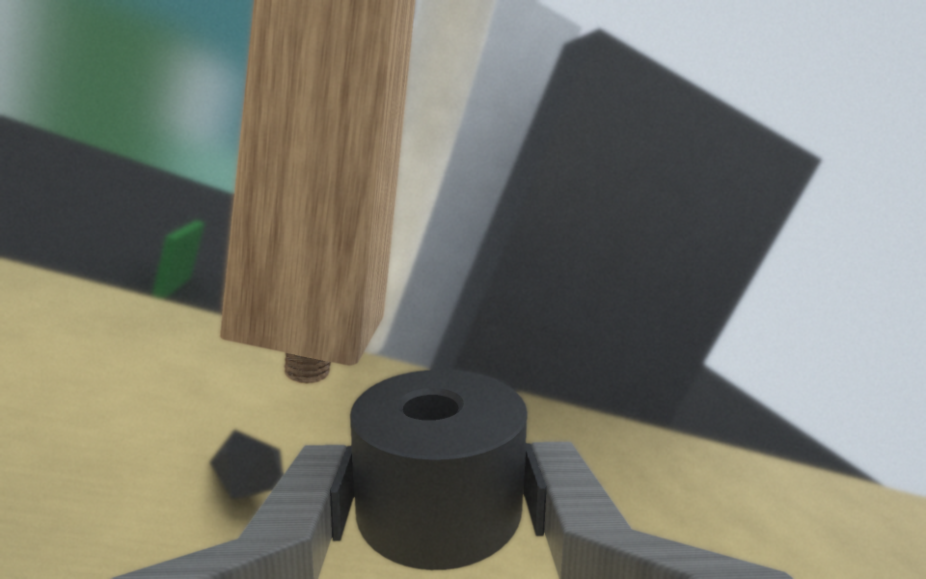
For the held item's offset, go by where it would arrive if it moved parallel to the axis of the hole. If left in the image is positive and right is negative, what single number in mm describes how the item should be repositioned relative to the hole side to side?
-25.2 mm
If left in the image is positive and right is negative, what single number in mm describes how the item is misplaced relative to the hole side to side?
+25.2 mm
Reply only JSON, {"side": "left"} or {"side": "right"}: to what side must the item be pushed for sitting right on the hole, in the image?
{"side": "right"}
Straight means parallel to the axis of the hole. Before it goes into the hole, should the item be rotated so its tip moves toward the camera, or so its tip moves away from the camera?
It should be rotated so its tip moves toward the camera.
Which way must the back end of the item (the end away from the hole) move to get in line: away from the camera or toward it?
Away from the camera
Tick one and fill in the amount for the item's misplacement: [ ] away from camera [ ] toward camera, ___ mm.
Away from camera, 17.6 mm
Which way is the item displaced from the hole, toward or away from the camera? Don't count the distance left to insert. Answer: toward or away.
away
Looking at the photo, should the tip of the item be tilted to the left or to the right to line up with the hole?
To the right.
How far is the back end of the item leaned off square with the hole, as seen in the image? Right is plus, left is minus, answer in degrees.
9°
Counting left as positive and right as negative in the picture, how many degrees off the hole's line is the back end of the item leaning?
-9°
